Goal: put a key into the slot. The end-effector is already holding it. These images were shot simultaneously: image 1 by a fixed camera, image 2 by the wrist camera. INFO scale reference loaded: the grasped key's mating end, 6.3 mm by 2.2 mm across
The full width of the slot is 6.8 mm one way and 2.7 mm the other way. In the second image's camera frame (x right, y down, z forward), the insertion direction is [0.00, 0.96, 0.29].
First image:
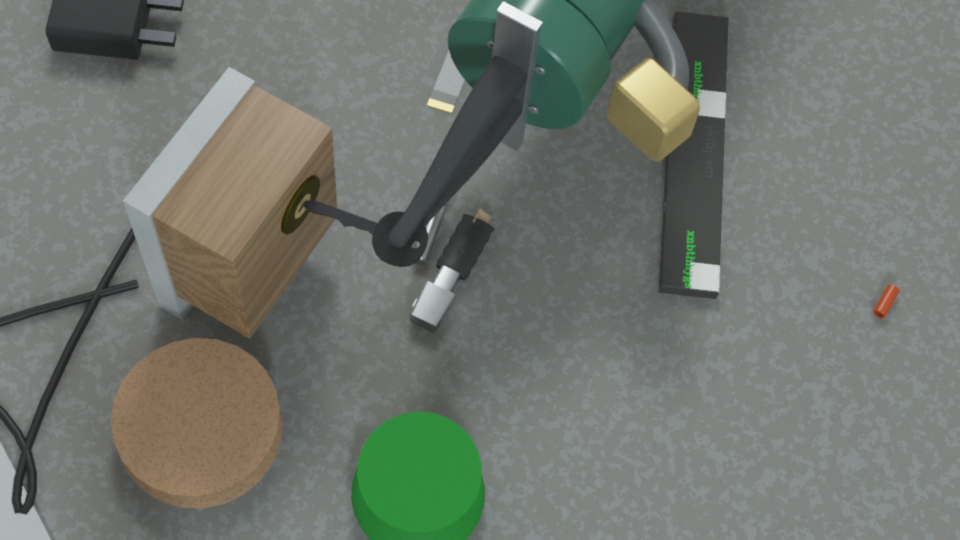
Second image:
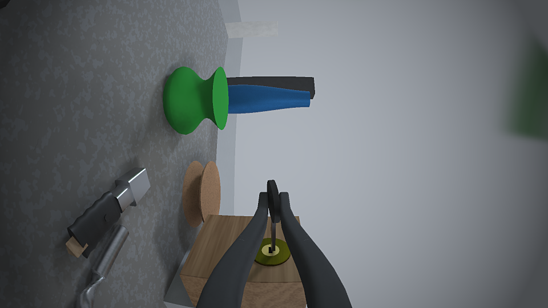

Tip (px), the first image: (303, 204)
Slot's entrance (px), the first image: (302, 206)
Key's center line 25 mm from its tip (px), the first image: (356, 223)
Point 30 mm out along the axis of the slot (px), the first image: (360, 239)
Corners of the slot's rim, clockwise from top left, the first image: (306, 198), (307, 201), (298, 213), (298, 210)
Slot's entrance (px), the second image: (270, 250)
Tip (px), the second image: (272, 250)
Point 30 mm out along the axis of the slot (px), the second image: (270, 215)
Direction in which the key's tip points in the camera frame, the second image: [-0.01, 0.89, 0.45]
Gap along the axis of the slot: 0.3 mm
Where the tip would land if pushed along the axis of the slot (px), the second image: (272, 250)
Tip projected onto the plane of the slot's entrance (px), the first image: (302, 203)
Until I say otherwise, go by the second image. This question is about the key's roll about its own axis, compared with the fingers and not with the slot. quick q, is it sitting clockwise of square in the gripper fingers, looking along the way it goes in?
no
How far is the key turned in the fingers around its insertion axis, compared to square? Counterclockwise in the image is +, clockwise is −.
11°
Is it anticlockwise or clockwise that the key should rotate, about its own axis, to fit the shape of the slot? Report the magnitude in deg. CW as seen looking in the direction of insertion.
11° clockwise
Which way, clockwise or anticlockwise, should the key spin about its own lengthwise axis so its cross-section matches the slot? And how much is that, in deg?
11° clockwise
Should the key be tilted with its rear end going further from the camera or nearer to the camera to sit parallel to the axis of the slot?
Further
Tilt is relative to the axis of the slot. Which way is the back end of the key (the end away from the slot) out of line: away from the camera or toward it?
Toward it
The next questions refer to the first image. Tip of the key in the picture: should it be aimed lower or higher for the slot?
higher
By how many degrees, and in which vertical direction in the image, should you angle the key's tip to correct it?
9° up
